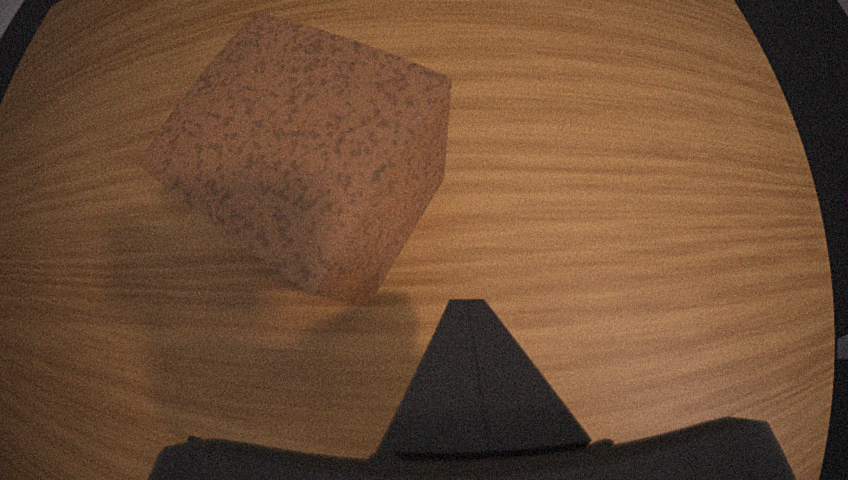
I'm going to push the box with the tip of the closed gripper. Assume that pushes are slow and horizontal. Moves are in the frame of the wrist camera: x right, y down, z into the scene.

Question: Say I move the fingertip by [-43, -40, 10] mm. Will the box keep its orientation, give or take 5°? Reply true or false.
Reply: true

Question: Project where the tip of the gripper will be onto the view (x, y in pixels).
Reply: [331, 186]
